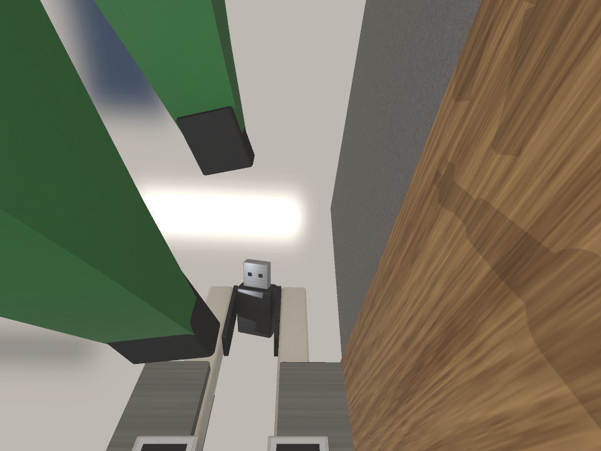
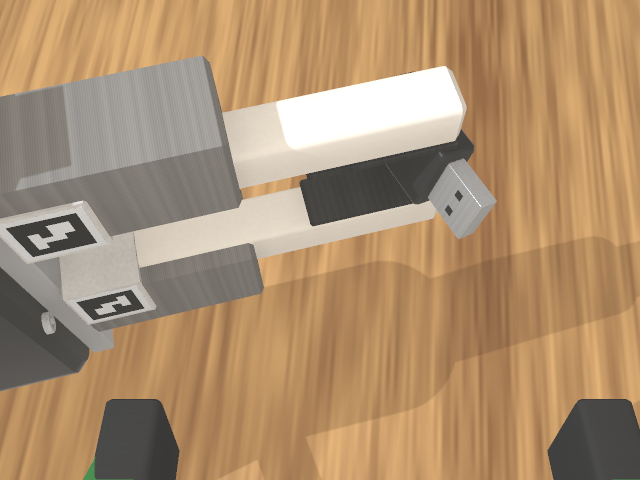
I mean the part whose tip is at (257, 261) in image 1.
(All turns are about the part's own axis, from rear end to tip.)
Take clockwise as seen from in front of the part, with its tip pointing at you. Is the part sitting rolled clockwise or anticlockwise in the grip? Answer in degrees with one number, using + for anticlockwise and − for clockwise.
-18

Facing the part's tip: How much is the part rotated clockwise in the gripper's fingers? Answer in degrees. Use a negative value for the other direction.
+18

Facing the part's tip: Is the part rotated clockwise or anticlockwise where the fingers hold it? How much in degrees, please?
clockwise, 18 deg

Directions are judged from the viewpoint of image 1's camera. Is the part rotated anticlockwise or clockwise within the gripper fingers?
clockwise
